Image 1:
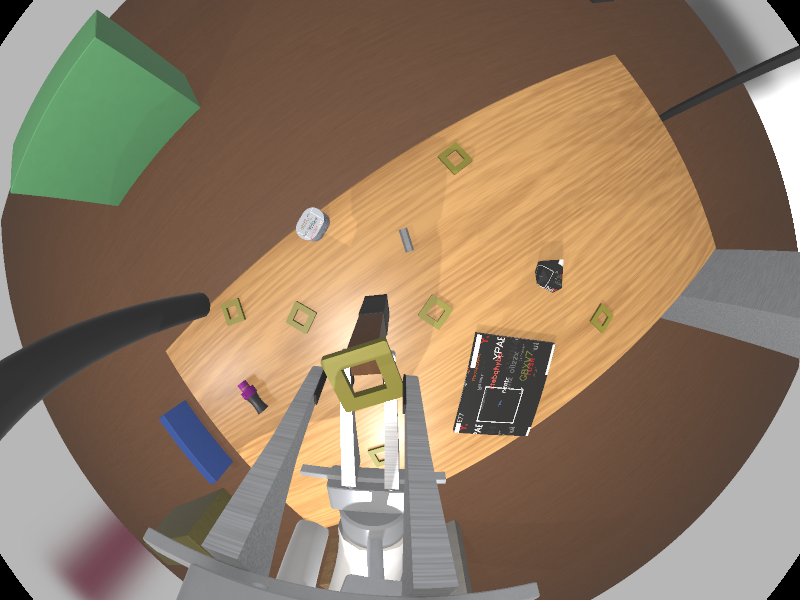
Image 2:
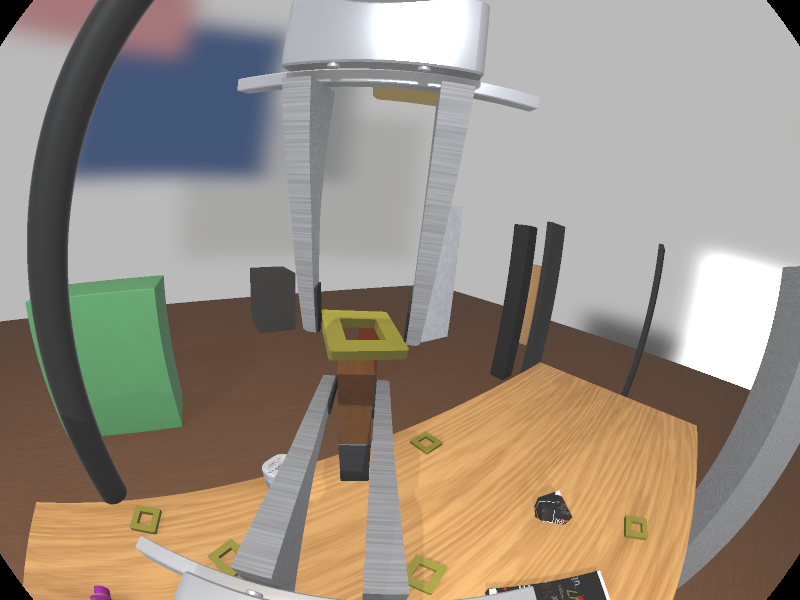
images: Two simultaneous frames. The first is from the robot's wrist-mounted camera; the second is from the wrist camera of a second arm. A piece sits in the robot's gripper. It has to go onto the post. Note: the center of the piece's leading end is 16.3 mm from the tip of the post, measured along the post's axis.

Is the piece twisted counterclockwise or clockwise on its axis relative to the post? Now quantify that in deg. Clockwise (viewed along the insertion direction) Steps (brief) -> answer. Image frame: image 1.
Across its leading end, its midline runs from [334, 383] to [396, 364]
Matched to the post, that would run from [332, 378] to [397, 370]
So it's rolled about 11° counterclockwise
=> Counterclockwise, 11 degrees

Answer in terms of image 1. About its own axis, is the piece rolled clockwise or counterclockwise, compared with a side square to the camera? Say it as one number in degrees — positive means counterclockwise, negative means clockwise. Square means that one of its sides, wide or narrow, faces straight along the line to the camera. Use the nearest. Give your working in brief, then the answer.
Across its leading end, its midline runs from [334, 383] to [396, 364]
Square to the camera, that would run from [331, 373] to [397, 374]
So it's rolled about 21° counterclockwise
=> 21

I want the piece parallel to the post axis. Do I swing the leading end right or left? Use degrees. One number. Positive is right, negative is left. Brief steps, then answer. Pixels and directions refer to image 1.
Leading end at [364, 374]
10 mm back along its center line: [364, 383]
If it were straight, that would be at [362, 383]
The difference has a component of 1.8 px right
At about 1.8 px/mm, that's 1.8 / 1.8 = 1.0 mm
Its rear end leans asin(1.0 / 10) = 6° that way, so its leading end points left
=> 6

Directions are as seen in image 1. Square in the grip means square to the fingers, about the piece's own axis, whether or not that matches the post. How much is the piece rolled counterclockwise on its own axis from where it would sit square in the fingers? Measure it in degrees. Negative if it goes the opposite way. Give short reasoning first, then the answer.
Across its leading end, its midline runs from [334, 383] to [396, 364]
Square in the fingers, that would run from [331, 372] to [397, 375]
So it's rolled about 23° counterclockwise
=> 23

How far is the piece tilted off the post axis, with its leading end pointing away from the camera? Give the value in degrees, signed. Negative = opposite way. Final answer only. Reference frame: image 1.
2

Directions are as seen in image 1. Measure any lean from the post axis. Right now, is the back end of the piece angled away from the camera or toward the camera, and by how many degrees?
Toward the camera, 2 degrees
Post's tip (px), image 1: [364, 361]
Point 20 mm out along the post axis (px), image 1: [360, 378]
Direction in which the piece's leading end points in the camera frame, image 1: [-0.10, -0.30, 0.95]
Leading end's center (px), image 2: [360, 337]
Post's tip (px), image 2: [355, 363]
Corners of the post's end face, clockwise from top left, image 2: [338, 352], [372, 353], [375, 374], [337, 374]
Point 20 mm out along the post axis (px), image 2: [357, 332]
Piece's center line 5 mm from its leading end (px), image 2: [361, 329]
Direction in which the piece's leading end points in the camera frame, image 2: [-0.21, 0.89, 0.40]
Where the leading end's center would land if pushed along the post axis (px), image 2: [359, 362]
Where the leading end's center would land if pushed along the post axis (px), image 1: [367, 360]

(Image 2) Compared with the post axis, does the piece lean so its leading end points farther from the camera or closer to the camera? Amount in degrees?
0 degrees
